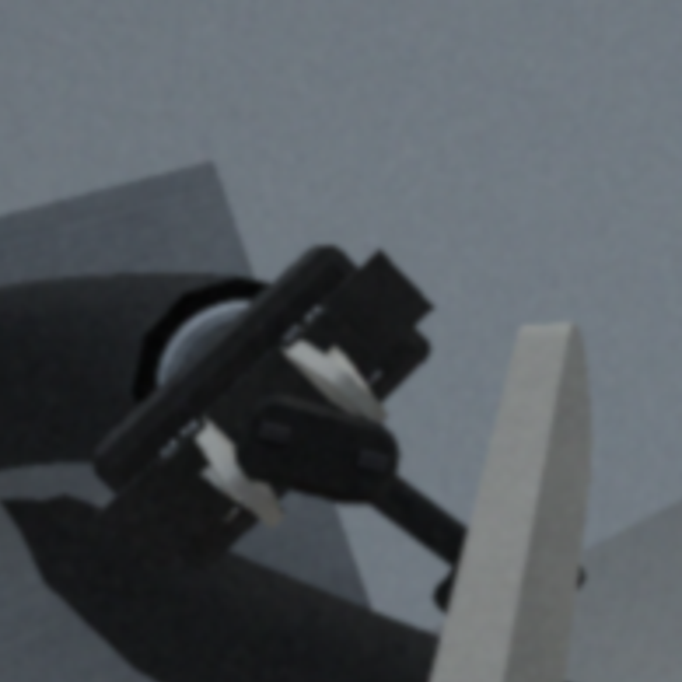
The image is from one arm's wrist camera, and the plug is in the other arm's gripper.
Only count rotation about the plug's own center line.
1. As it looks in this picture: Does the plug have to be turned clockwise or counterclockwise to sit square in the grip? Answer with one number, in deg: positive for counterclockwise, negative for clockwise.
-29

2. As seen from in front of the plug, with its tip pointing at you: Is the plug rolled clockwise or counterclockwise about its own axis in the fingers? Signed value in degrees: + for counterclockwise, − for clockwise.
29

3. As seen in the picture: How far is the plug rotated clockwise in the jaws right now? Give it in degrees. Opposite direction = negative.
-29

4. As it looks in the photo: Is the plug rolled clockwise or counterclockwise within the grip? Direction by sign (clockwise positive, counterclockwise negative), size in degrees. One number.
-29
